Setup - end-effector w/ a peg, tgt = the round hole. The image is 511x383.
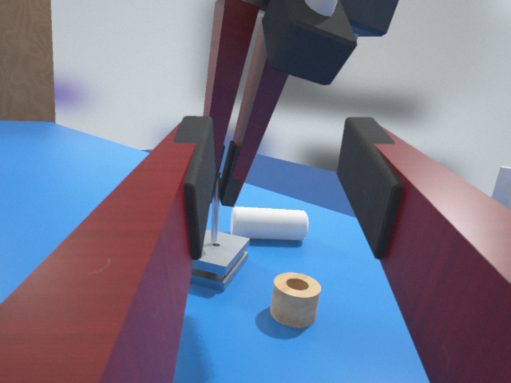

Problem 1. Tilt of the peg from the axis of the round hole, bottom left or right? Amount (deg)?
2° right
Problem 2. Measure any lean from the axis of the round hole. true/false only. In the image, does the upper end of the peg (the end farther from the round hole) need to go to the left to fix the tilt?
false
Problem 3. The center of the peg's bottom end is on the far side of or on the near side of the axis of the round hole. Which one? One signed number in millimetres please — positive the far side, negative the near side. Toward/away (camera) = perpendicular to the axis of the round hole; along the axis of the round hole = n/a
1.5
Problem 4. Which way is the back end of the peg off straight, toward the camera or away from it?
Away from the camera, by 6°.
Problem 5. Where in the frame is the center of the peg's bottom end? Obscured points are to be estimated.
[214, 241]
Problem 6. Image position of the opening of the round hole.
[216, 244]
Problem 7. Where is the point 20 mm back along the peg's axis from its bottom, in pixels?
[215, 213]
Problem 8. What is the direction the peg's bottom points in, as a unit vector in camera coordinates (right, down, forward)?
[-0.06, 0.99, 0.15]
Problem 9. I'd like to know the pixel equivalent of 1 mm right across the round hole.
1.4
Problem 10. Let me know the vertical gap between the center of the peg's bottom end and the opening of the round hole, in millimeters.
1.9
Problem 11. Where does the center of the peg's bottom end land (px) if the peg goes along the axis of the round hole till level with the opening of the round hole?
[213, 243]
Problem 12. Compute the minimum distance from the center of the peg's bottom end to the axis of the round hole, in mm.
2.4
